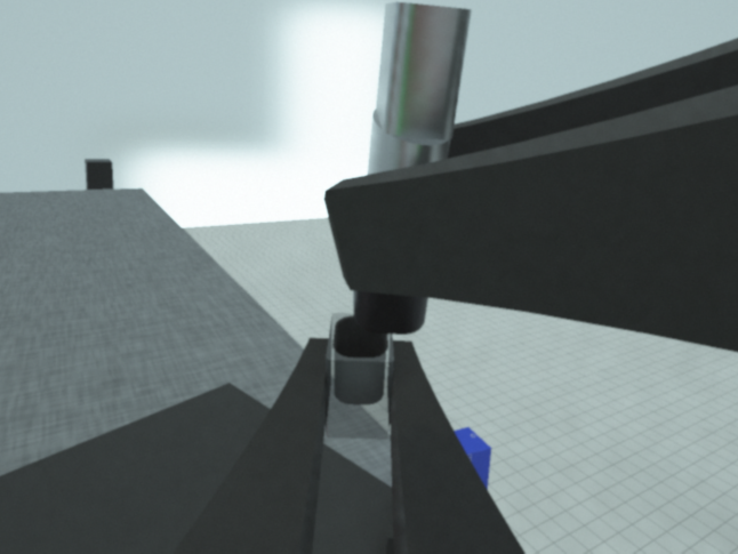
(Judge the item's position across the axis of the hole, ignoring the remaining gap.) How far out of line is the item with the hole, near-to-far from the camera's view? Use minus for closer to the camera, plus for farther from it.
-32.5 mm
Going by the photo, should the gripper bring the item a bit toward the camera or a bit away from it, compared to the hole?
A bit away from the camera, 32.5 mm.
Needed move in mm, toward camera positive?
-32.5 mm
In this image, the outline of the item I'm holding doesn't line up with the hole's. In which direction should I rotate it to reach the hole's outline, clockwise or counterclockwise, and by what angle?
Clockwise, 3°.
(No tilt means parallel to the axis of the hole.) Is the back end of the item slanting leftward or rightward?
It slants rightward.
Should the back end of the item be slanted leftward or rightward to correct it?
It should be slanted leftward.
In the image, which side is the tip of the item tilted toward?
Left
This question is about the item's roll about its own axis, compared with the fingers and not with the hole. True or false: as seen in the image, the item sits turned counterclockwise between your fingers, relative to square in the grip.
True
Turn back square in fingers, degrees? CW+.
+25°
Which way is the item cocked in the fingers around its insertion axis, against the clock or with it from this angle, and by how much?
Against the clock, 25°
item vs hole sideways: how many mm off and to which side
5.7 mm, right
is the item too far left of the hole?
no
